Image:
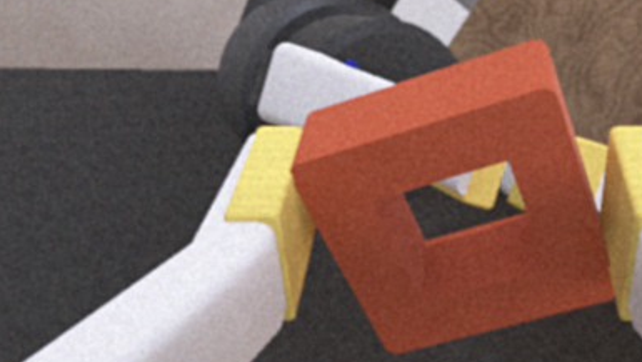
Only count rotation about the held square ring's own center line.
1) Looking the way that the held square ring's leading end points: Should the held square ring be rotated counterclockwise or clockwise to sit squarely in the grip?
clockwise

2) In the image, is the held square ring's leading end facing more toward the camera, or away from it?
away

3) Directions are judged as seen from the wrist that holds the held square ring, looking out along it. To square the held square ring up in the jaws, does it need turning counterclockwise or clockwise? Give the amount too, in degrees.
clockwise, 19.4 degrees
